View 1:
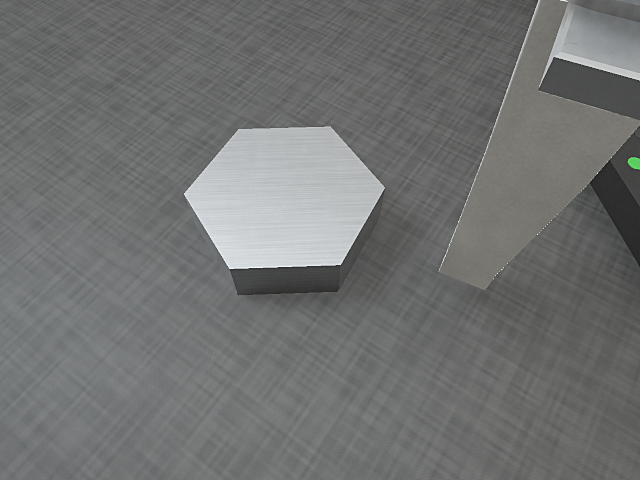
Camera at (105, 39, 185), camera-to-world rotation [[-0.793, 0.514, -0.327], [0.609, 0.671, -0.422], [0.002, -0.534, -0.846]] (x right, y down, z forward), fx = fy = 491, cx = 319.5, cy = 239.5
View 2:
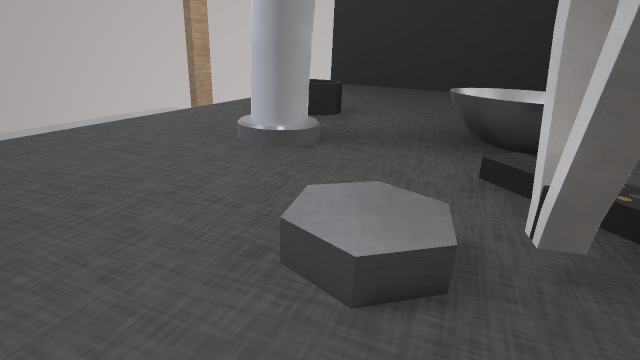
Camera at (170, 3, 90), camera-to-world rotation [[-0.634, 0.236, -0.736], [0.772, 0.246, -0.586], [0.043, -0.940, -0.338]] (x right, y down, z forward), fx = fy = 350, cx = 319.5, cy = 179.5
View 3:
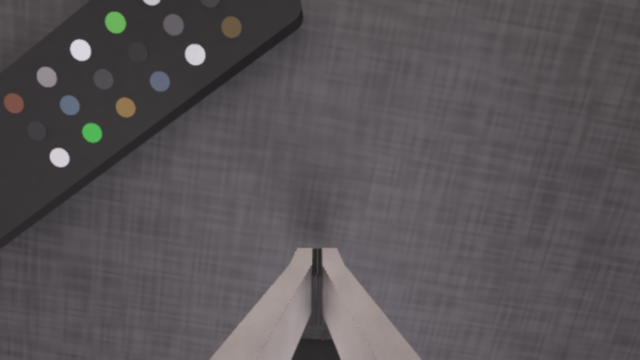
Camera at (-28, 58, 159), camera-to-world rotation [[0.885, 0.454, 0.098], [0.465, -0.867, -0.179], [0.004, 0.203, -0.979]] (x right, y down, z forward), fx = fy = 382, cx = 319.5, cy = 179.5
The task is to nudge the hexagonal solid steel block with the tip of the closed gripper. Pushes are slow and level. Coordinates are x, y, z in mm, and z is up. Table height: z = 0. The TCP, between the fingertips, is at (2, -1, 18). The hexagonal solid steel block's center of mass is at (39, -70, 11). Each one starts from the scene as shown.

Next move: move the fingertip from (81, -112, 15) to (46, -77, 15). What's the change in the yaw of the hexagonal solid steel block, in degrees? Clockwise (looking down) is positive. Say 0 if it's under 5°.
0

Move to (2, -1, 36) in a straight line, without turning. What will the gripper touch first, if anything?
Nothing

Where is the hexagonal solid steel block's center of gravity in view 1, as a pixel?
(286, 206)

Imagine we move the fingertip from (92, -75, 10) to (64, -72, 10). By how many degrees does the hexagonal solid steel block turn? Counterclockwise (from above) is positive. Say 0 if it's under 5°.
0

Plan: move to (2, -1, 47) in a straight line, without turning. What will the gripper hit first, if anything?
Nothing

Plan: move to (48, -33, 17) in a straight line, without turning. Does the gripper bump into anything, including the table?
Yes

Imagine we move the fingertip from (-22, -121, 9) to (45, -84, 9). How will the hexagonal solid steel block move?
It slides, and turns counterclockwise by about 15° (seen from above).

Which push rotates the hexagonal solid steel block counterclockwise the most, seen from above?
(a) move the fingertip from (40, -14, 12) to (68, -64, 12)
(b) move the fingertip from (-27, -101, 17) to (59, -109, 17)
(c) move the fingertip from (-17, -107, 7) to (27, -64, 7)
(b)
